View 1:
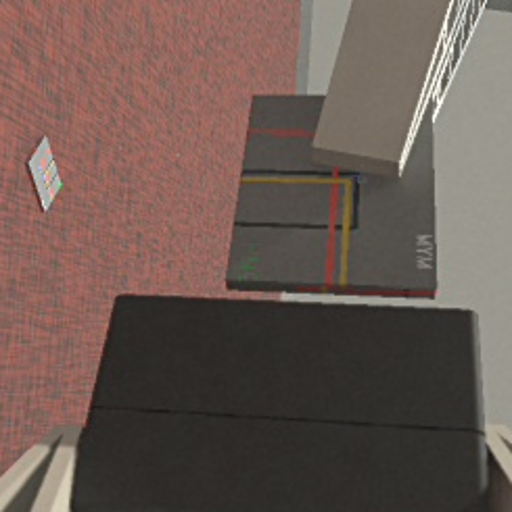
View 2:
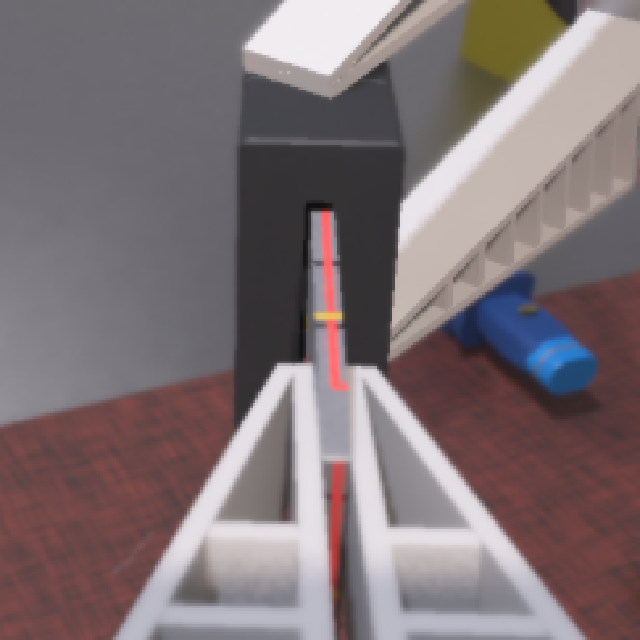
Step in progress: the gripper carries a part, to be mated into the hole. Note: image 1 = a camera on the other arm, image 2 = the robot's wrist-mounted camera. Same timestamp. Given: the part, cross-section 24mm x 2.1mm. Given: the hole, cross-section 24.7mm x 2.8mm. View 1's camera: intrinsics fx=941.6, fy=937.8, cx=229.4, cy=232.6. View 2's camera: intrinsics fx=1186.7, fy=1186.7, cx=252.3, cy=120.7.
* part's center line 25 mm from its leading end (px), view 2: (325, 515)
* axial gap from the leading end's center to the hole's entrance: 7 mm
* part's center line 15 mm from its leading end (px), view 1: (335, 193)
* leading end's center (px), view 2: (317, 320)
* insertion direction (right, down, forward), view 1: [-0.12, 0.77, -0.63]
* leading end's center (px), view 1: (329, 290)
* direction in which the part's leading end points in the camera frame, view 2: [0.02, -0.44, 0.90]
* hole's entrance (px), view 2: (314, 307)

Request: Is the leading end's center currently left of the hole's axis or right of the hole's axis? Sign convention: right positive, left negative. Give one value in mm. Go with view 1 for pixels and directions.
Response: 4
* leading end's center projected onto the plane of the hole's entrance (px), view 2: (315, 278)
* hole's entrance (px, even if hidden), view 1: (294, 341)
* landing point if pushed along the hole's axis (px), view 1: (326, 342)
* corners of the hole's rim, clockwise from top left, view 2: (305, 201), (333, 202), (322, 403), (296, 402)
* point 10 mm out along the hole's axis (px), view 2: (316, 369)

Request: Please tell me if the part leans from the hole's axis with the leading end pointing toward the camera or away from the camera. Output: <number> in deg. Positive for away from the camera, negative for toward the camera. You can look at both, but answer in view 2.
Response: 0
